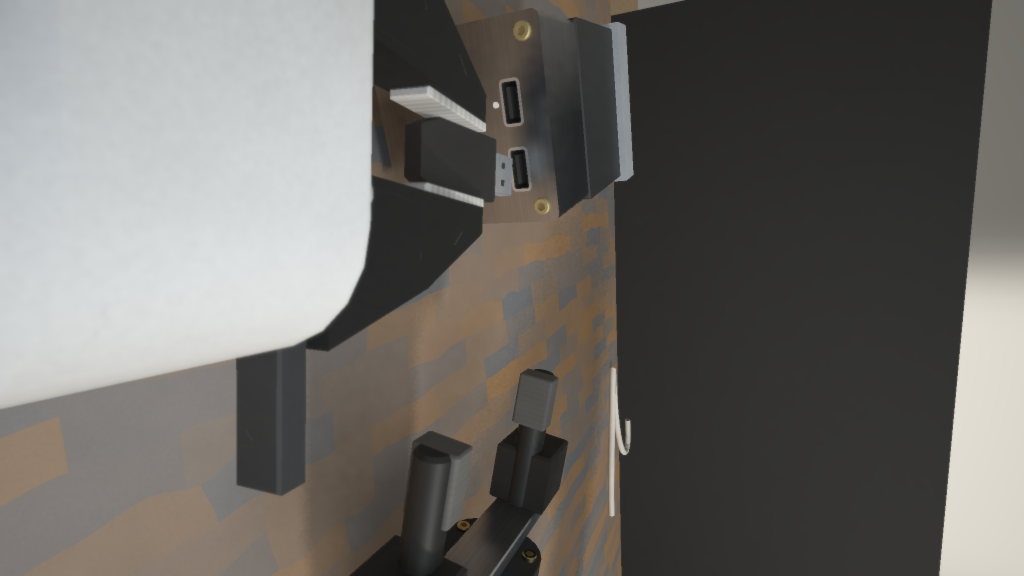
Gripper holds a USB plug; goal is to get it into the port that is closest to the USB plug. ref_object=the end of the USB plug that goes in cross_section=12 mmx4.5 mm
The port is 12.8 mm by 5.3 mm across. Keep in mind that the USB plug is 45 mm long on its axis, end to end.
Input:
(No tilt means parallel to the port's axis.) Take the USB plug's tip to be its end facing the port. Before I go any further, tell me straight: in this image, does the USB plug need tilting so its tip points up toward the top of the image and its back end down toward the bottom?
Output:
Yes

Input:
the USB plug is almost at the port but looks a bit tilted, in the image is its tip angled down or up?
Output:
its tip is angled down.

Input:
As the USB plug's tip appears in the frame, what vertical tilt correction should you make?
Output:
Tip tilted up

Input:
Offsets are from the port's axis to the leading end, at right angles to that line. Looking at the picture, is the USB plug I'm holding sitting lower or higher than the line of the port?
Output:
lower

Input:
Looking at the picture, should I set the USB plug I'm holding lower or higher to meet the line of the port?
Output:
higher

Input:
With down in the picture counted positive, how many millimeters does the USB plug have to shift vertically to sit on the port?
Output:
-1 mm

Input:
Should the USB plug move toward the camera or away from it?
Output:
toward

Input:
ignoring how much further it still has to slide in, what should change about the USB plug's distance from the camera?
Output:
make it closer

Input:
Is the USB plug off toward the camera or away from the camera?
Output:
away from the camera
